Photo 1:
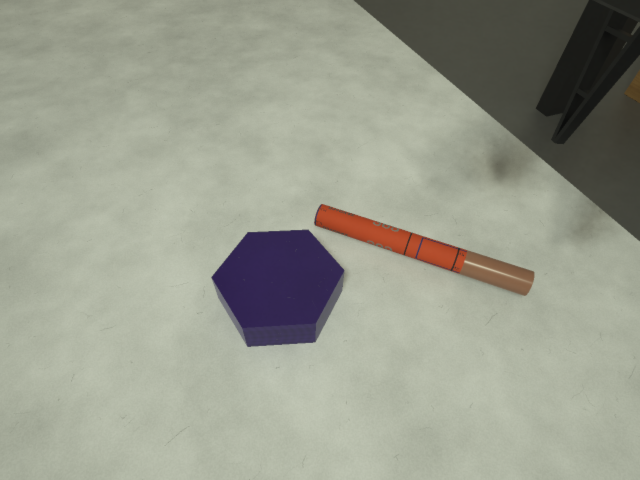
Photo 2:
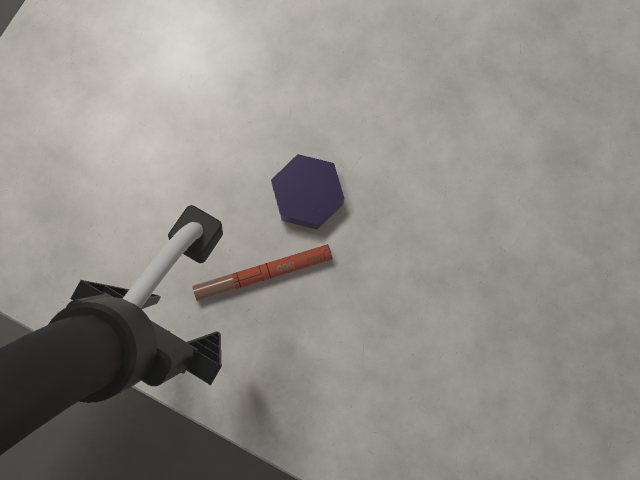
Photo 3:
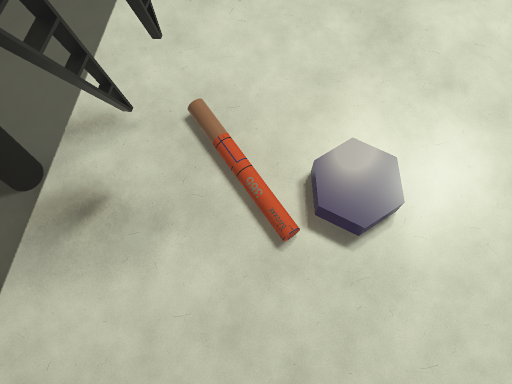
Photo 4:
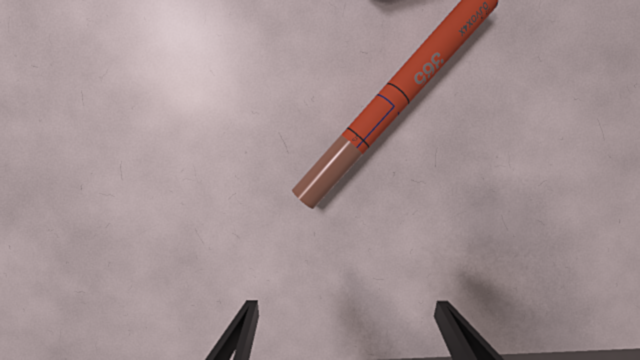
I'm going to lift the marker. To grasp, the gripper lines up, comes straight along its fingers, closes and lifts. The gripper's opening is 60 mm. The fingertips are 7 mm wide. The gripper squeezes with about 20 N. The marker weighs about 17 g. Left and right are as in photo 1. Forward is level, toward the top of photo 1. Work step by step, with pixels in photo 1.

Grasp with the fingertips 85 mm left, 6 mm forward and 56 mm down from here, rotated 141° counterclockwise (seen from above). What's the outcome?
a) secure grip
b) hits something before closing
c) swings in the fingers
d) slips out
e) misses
Open fingertips: (403, 270) and (423, 205)
Their height above the table: 15 mm
Way in: clear.
The fingers overlap it by 2 mm from their tips.
They meet a corner or a slope.
That's too steep for friction to hold.
Answer: d
